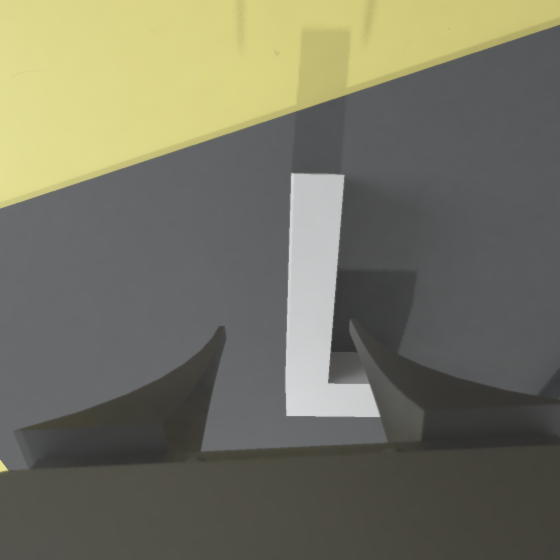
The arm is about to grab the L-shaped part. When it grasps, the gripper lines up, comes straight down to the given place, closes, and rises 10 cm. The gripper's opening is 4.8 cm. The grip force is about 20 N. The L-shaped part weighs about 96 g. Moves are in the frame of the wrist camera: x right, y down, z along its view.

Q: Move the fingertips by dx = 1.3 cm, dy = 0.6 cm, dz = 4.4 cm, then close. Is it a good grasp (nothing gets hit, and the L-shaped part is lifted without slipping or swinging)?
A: Yes
